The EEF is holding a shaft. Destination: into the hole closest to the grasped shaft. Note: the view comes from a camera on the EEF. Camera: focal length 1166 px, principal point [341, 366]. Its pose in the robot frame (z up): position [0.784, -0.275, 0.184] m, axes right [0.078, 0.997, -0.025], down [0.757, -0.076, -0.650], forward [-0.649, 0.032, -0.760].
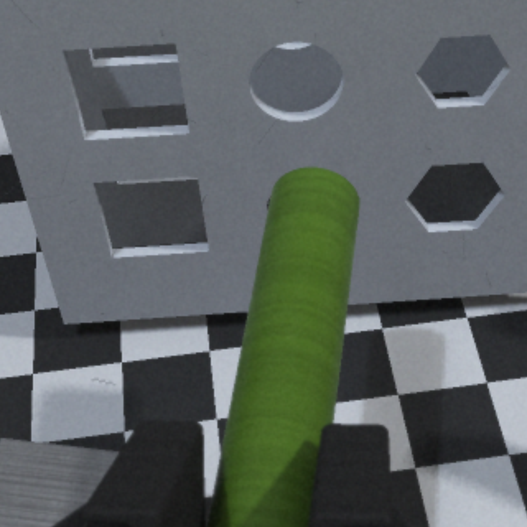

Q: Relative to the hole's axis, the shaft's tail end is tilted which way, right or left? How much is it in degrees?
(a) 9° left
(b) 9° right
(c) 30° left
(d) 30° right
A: a
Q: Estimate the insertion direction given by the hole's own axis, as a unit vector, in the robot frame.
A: [-1.00, 0.01, 0.00]
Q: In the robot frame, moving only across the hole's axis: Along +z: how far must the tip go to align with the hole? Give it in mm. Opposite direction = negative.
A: 7
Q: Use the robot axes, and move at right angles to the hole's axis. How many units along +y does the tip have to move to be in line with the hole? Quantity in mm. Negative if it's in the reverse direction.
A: -2
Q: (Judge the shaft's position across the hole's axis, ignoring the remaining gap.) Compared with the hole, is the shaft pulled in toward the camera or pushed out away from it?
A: Pushed out
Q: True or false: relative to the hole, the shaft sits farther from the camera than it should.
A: True
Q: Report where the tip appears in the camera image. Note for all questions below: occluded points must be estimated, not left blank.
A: [316, 196]
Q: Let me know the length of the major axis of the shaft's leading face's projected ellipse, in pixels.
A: 73
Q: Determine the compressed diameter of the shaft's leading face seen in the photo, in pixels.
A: 54
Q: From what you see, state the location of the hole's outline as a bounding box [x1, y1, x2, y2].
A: [249, 42, 343, 121]
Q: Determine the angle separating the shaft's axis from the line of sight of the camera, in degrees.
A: 43
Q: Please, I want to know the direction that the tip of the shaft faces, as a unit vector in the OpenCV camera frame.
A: [0.09, -0.77, 0.63]
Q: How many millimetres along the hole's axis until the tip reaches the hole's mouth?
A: 22 mm
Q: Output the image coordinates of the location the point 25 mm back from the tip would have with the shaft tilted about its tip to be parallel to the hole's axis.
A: [325, 304]
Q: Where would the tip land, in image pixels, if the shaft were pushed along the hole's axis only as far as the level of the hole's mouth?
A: [309, 115]
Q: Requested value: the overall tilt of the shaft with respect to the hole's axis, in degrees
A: 9
